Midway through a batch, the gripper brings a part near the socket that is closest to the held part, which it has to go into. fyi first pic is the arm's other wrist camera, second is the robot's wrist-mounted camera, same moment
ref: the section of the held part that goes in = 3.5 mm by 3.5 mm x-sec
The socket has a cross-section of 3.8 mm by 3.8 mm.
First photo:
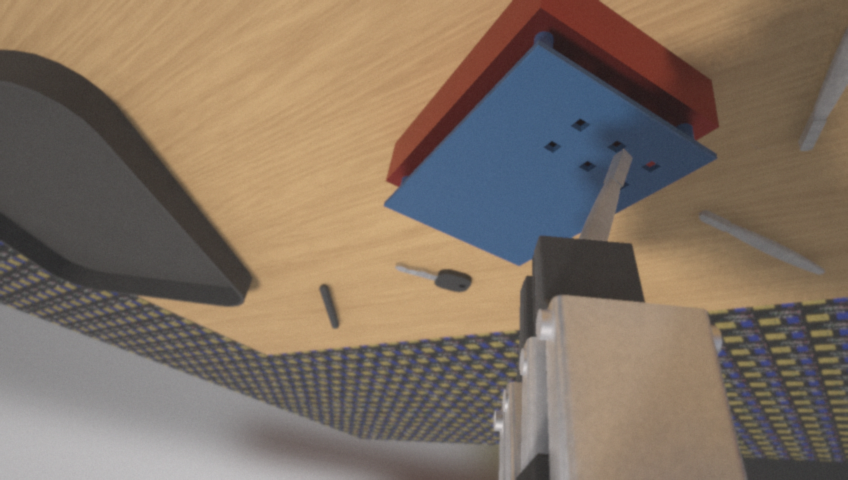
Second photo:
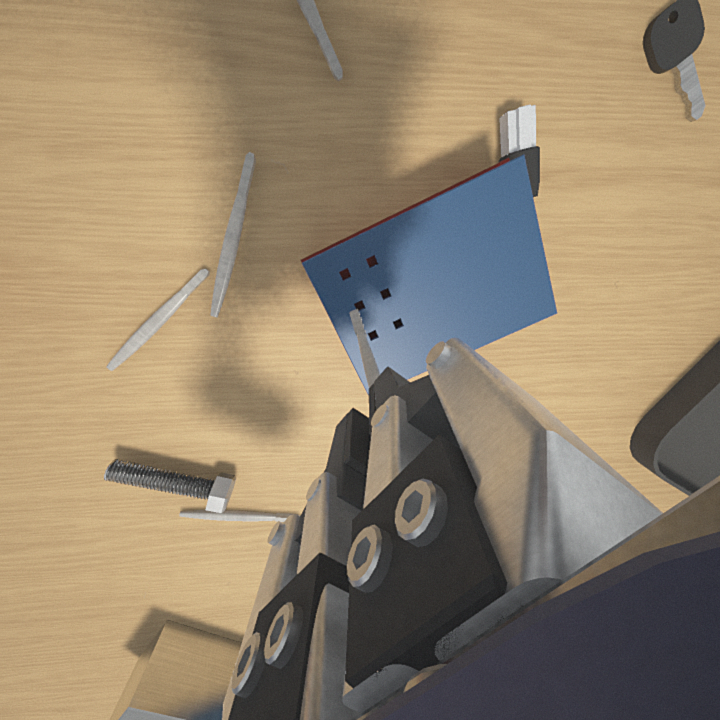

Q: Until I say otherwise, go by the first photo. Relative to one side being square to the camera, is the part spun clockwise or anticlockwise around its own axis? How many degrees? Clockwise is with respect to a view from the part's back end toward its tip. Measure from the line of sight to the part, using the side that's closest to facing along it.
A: Can't tell exactly from this view: probably between 50 degrees clockwise and 21 degrees clockwise. I'd look again from closer, or from another side.
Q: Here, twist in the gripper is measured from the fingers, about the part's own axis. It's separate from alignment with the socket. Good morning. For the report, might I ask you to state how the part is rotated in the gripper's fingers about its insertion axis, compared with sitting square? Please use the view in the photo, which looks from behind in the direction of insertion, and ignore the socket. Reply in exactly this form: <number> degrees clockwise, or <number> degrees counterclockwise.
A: 30 degrees clockwise
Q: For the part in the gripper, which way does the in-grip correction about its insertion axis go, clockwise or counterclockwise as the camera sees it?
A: counterclockwise
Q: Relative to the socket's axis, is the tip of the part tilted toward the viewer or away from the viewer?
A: Away
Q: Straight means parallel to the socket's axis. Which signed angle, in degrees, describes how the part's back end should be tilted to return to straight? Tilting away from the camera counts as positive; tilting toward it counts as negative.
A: +18°
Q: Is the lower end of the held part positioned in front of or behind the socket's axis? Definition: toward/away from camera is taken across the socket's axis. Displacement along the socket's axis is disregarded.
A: In front
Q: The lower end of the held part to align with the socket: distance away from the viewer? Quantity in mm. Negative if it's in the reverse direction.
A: +2.1
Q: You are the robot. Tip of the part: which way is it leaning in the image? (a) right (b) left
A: a
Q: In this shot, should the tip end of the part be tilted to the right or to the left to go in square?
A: It should be tilted to the left.
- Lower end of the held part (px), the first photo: [624, 153]
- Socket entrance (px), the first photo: [616, 146]
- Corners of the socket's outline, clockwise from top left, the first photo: [606, 147], [617, 140], [626, 146], [616, 152]
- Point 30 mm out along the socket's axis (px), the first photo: [619, 234]
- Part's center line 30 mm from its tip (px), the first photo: [600, 219]
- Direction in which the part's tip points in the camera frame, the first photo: [0.44, -0.64, 0.63]
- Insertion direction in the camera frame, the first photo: [0.17, -0.85, 0.50]
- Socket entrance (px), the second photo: [359, 306]
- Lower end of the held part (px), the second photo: [354, 312]
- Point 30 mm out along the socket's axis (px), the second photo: [367, 323]
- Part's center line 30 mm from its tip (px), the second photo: [369, 361]
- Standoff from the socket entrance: 4.6 mm
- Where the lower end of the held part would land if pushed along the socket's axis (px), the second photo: [353, 309]
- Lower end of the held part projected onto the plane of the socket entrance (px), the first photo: [623, 140]
